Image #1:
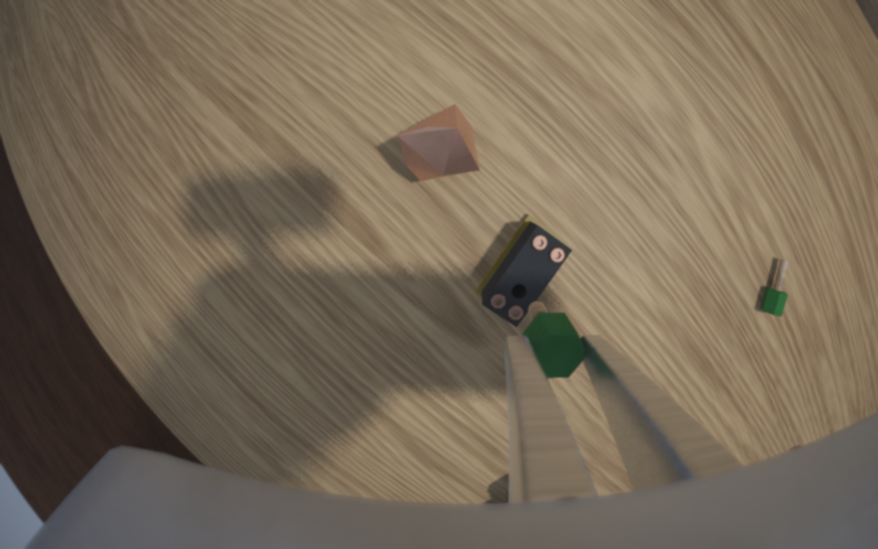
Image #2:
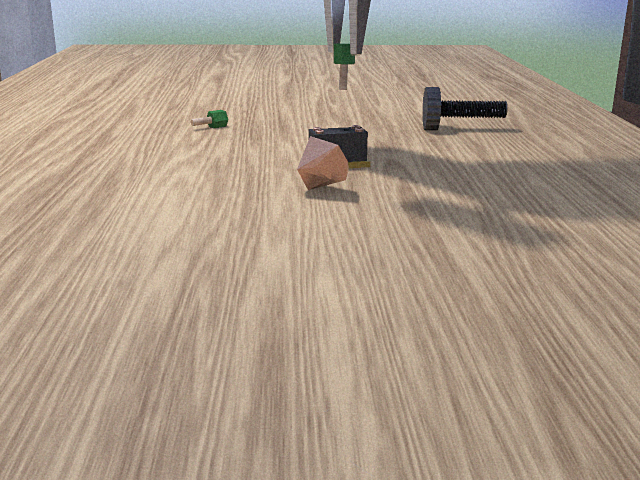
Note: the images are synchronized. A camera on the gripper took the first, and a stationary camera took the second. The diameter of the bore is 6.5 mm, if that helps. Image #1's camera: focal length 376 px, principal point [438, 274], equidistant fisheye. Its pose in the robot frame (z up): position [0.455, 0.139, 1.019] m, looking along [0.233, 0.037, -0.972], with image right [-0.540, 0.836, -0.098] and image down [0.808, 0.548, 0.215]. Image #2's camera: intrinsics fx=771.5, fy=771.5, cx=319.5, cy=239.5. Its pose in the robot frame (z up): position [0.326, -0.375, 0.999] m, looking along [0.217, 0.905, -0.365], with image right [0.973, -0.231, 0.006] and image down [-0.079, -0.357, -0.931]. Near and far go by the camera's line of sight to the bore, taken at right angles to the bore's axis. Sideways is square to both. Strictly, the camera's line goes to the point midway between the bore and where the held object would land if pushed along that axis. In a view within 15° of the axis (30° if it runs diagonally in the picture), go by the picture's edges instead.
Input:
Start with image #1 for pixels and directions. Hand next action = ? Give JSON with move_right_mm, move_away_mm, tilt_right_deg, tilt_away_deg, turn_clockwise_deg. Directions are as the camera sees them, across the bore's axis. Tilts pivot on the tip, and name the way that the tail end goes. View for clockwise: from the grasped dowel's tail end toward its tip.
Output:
{"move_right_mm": -3.4, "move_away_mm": 0.4, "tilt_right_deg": 0, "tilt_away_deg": -6, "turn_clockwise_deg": 0}
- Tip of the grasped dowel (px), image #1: [536, 309]
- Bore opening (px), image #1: [519, 291]
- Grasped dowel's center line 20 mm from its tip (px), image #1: [549, 335]
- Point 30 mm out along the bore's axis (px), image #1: [528, 313]
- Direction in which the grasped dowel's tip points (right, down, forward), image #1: [0.05, -0.31, 0.95]
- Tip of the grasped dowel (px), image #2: [342, 89]
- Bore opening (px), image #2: [346, 130]
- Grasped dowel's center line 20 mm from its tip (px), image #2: [344, 62]
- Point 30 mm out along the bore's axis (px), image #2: [347, 90]
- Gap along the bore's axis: 30 mm
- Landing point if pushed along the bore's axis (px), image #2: [342, 129]
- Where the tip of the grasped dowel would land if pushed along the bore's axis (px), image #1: [525, 287]
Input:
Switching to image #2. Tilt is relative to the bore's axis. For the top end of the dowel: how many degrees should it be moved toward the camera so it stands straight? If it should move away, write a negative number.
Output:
+6°
